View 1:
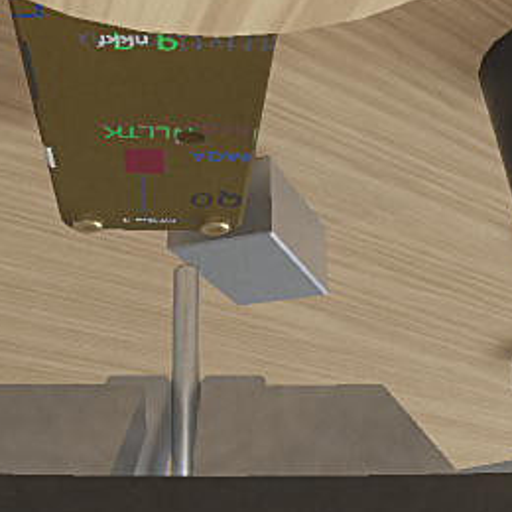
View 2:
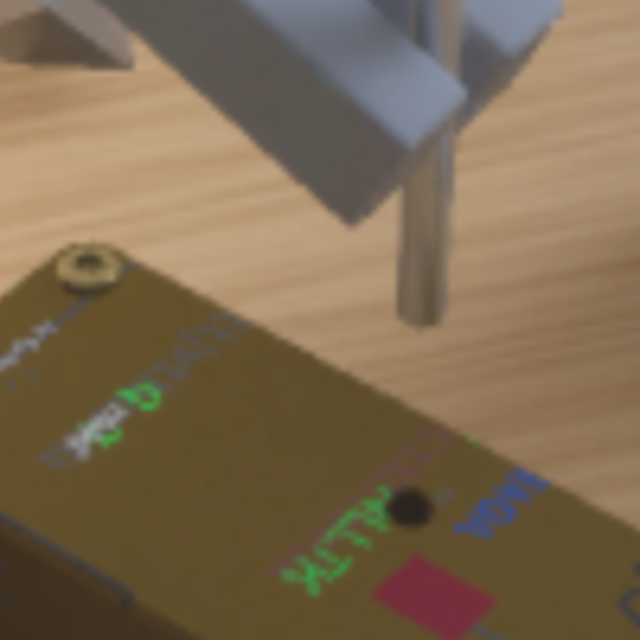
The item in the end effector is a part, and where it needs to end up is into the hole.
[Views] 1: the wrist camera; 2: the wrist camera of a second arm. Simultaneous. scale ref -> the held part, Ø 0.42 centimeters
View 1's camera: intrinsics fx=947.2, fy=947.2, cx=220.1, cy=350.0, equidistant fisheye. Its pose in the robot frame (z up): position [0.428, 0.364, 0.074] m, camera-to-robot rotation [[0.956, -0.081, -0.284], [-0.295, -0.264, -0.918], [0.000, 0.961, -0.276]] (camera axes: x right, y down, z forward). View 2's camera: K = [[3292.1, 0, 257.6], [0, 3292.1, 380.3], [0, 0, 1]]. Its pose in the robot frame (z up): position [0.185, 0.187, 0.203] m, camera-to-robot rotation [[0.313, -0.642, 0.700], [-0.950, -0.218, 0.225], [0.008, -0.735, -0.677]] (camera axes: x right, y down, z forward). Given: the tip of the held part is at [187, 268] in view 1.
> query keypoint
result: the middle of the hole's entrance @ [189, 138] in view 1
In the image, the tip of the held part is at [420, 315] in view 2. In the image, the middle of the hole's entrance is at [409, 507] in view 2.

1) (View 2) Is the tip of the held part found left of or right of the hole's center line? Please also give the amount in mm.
0.0 mm

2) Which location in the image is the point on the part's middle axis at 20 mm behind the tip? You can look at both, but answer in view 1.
[185, 396]

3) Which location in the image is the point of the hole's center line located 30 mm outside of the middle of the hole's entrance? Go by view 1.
[187, 315]

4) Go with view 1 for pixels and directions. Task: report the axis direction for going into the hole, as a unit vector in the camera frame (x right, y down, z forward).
[0.00, -0.96, 0.28]

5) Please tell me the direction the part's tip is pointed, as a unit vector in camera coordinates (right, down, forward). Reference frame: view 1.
[0.00, -0.96, 0.28]

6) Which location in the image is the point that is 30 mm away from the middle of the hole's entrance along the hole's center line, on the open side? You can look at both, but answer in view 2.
[424, 245]

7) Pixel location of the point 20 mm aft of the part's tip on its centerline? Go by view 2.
[430, 124]

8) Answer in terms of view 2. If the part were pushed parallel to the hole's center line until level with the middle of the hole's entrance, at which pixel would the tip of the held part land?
[410, 508]

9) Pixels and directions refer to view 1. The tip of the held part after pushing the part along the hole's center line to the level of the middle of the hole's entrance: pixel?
[189, 138]
